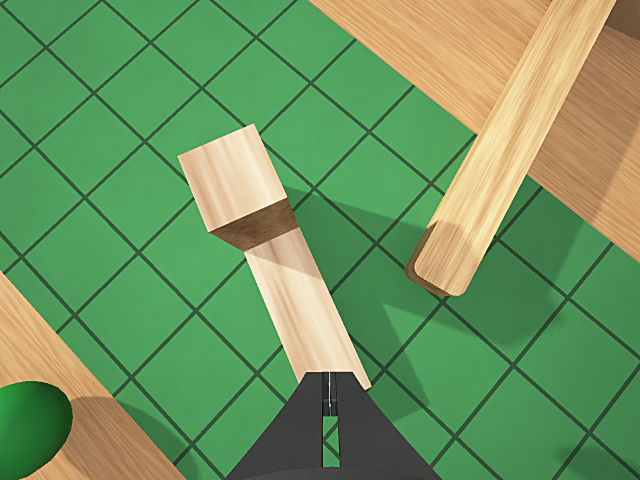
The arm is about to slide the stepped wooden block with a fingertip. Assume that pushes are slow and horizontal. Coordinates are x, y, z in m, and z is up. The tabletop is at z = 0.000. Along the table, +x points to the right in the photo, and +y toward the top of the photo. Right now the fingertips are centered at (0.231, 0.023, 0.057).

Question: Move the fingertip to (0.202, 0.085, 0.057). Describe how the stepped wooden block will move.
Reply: It slides along with almost no turn.
